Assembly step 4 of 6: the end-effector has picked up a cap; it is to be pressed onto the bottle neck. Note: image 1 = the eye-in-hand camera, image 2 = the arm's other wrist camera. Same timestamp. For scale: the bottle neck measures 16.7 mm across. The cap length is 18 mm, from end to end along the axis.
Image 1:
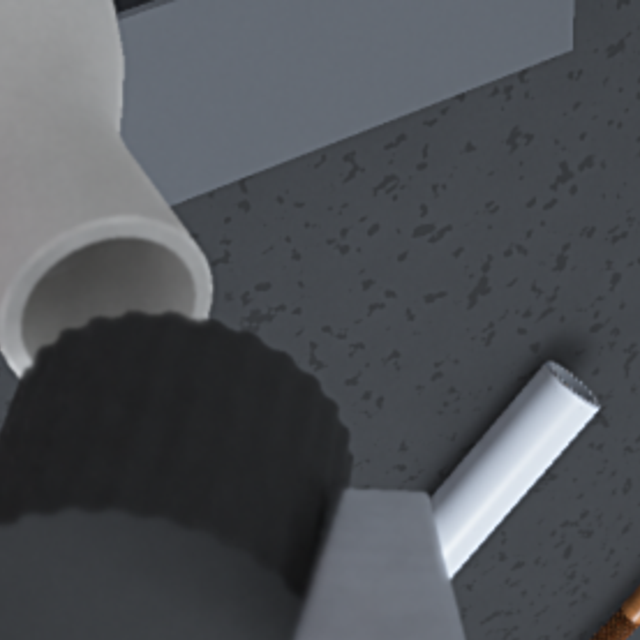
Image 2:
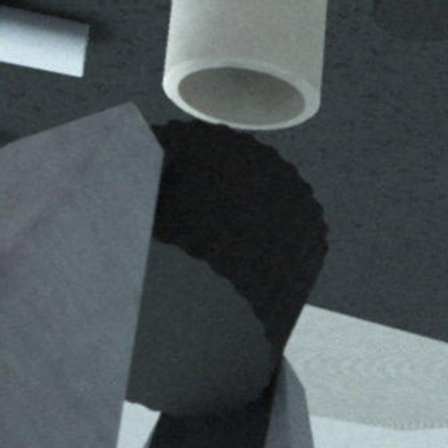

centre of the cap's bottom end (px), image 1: [187, 441]
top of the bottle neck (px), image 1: [111, 314]
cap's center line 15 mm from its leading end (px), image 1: [145, 603]
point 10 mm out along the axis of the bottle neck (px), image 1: [165, 397]
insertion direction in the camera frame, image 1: [-0.54, -0.70, 0.47]
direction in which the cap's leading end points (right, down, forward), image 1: [0.02, -0.78, 0.62]
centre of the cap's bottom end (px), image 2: [220, 217]
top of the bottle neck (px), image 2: [242, 98]
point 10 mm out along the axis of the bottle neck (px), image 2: [234, 184]
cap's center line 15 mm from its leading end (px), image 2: [162, 311]
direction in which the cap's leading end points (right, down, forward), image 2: [0.21, -0.67, 0.71]
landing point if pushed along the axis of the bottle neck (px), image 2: [231, 99]
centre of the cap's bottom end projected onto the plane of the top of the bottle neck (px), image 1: [113, 327]
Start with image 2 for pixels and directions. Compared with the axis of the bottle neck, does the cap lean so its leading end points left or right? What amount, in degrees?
right, 17.4°
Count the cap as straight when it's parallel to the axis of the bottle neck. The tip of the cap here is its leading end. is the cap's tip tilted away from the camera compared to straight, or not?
yes
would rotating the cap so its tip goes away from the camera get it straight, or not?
no
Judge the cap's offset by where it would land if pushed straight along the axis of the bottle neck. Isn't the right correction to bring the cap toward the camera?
Yes
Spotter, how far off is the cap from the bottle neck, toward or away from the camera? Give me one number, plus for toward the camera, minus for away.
-0.7 mm
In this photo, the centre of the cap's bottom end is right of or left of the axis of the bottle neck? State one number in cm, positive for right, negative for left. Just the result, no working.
-0.11
